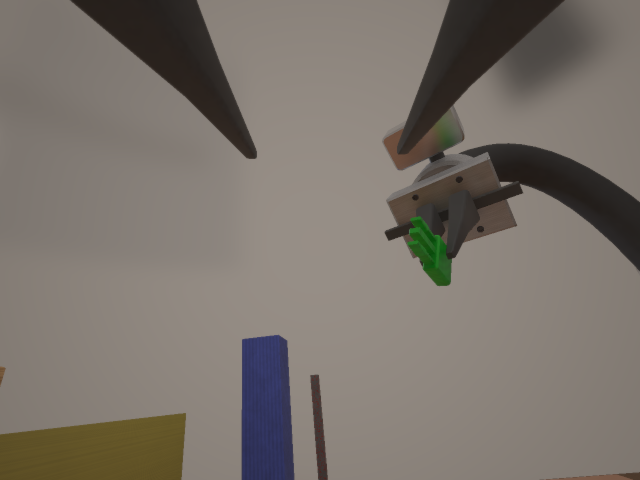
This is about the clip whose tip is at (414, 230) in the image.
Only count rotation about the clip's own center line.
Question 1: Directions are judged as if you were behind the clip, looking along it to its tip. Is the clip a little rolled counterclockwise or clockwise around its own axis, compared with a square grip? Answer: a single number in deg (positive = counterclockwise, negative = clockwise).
+13
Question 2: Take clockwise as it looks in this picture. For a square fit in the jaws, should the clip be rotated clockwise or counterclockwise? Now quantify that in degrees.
counterclockwise, 13 deg
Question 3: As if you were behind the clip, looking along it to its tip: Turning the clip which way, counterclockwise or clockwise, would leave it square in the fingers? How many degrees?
clockwise, 13 deg
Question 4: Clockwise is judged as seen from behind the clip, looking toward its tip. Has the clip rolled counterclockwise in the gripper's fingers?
yes
